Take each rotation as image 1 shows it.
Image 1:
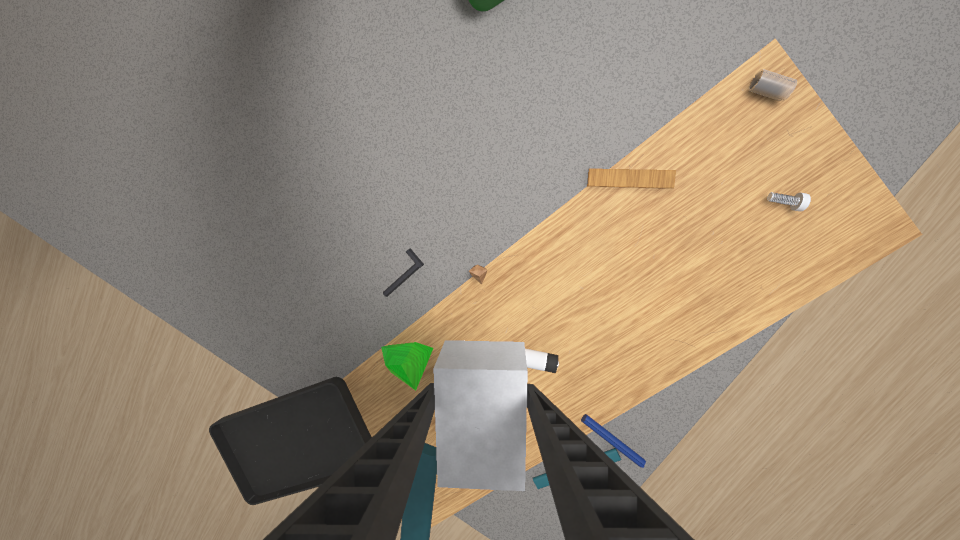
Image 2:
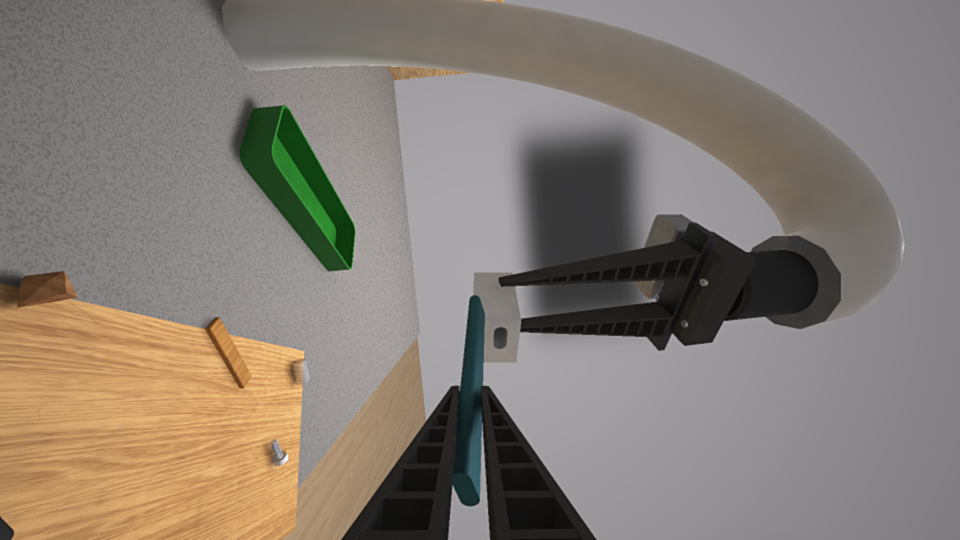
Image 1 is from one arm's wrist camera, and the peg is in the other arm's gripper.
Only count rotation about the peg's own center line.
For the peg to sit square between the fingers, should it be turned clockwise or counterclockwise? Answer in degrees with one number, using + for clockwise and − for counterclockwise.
-17

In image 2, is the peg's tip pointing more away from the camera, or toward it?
Away

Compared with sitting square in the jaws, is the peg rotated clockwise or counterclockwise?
Clockwise
